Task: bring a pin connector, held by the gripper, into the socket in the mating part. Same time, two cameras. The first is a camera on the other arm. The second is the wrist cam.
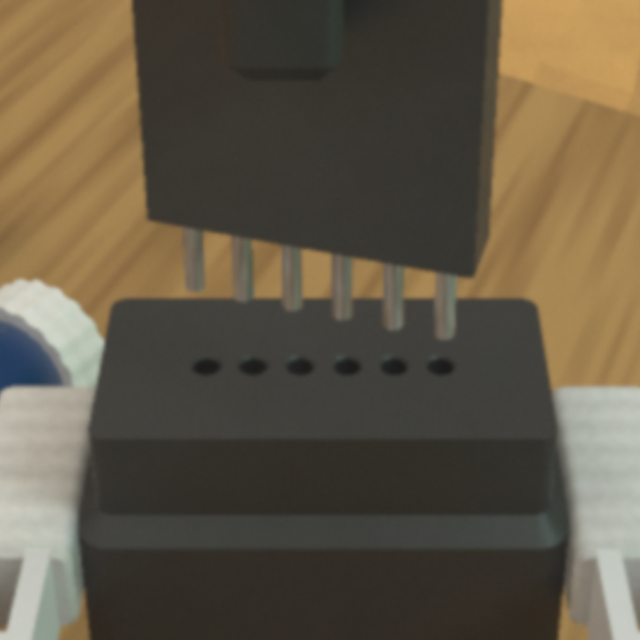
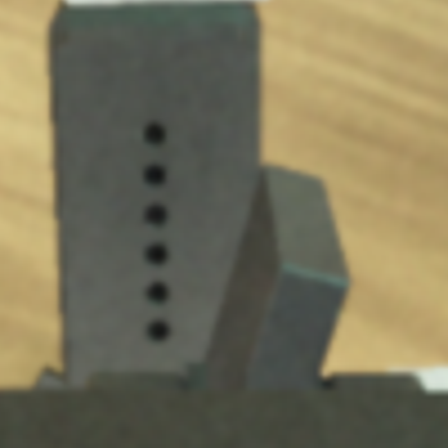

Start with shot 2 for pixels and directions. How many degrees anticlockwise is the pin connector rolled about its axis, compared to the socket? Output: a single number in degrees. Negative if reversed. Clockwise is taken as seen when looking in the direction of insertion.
-17
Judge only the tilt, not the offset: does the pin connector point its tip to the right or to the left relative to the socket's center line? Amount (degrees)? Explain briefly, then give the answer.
Tip at (248,278)
20 mm back along its center line: (257,368)
If it were straight, that would be at (257,368)
The difference has a component of 0.0 px to the left
At about 14.57 px/mm, that's 0.0 / 14.57 = 0.0 mm
Its tail end leans asin(0.0 / 20) = 0° that way
Answer: 0 degrees
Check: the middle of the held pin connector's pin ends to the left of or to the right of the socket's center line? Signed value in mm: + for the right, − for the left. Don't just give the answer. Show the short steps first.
Tip at (248,278), socket at (156,235)
Gap along the axis ≈ 11.3 mm
Pushed straight in, it lands at (244,238)
Its miss has a component of 88.1 px to the right
Scale that way ≈ 11.64 px/mm
Offset = 88.1 / 11.64 = 7.6 mm
Answer: 7.6
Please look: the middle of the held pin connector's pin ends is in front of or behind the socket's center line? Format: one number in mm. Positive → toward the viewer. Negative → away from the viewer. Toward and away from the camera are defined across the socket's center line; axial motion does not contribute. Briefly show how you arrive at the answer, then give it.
Shot 2: tip at (248,278), socket at (156,235)
Shot 1: tip at (317,309), socket at (323,364)
Let g be the gap along the axis, d the offset away from shot 2's camera, and s the offset to the right in shot 2
s ≈ 7.6 mm
In shot 2 it looks 2.9 mm out along the axis: 0.29 g + 0.95 d - 0.09 s = 2.9
In shot 1 it looks 3.7 mm out along the axis: 0.76 g - 0.65 s = 3.7
Solving: g = 11.4 mm, d = 0.3 mm
Answer: -0.3
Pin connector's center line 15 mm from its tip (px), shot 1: (315,120)
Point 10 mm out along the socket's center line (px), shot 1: (323,257)
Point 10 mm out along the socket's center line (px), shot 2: (153,271)
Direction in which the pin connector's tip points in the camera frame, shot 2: [0.03, -0.38, 0.93]
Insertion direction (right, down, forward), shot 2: [0.03, -0.38, 0.93]
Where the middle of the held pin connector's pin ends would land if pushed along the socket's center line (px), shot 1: (318,435)
